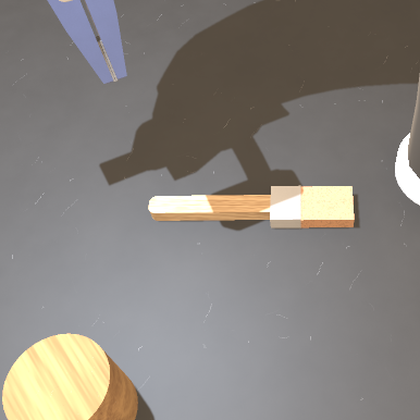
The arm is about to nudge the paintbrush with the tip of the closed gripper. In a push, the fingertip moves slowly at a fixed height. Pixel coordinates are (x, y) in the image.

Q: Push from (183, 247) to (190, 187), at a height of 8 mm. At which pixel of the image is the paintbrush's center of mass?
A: (266, 207)

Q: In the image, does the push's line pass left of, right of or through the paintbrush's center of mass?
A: Left of it

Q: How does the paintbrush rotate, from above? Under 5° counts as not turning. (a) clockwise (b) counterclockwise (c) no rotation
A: a
